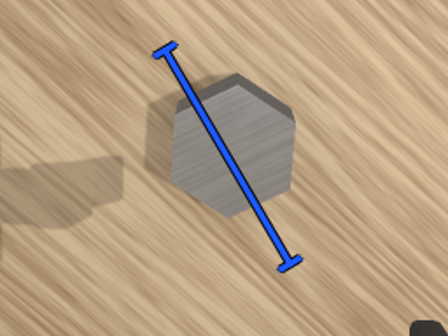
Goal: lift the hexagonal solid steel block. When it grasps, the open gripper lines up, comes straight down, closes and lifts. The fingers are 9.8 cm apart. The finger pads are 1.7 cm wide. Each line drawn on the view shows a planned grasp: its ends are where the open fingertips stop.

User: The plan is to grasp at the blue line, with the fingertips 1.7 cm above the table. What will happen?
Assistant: It's held firmly, and lifts cleanly.
